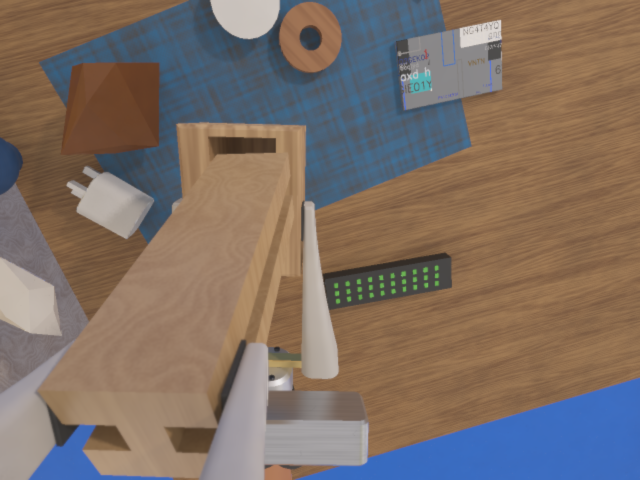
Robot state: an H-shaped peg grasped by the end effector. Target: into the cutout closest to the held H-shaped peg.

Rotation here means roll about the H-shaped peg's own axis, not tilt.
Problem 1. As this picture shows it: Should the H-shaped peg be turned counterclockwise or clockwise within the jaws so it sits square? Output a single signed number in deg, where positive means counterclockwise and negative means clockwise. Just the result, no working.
-4.1
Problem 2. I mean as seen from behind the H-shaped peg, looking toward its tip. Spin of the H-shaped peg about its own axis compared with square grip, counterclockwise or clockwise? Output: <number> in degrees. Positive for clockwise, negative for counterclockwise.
-4.1
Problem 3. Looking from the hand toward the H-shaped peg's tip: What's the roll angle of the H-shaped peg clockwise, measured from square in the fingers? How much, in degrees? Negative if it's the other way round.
-4.1
